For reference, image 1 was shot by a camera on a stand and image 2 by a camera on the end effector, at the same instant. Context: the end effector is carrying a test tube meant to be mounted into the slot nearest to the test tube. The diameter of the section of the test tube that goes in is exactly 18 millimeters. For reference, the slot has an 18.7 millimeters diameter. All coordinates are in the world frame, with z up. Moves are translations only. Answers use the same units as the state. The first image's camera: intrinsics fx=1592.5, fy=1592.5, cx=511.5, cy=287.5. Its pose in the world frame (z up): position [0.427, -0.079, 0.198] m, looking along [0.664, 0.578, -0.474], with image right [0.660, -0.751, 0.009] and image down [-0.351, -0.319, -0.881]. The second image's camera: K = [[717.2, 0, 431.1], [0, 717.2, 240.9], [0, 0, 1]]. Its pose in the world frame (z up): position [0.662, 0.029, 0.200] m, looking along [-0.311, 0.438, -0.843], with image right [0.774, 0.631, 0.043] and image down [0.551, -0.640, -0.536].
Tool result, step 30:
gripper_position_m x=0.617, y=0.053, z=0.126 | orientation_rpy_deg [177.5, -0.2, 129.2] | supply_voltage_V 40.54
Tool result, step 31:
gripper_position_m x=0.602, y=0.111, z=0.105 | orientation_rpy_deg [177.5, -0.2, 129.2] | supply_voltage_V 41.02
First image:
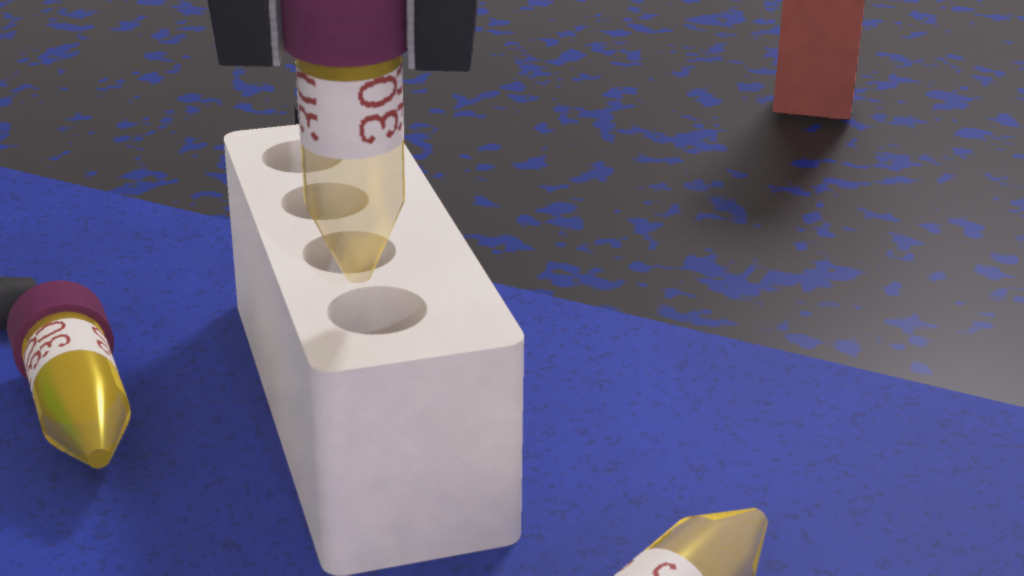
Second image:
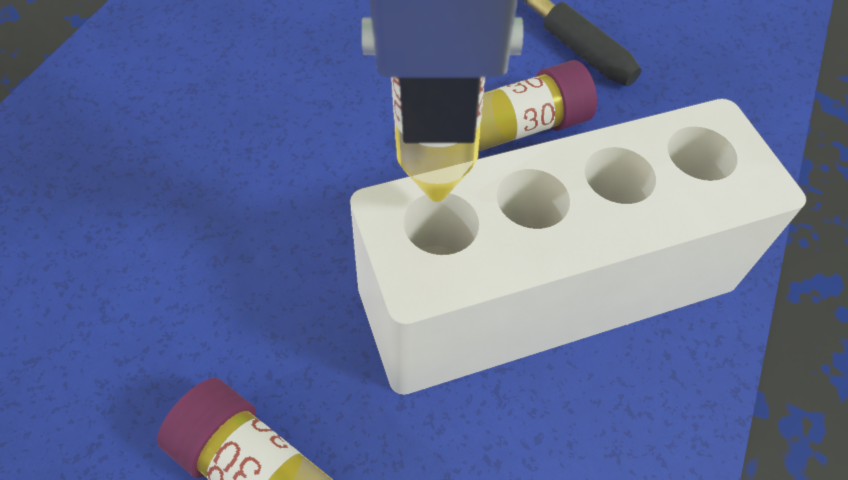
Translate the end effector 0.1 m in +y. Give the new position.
x=0.602, y=0.211, z=0.105

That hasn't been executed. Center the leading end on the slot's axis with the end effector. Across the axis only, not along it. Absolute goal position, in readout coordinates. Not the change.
x=0.605, y=0.110, z=0.105

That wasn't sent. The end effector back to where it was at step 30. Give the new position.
x=0.617, y=0.053, z=0.126
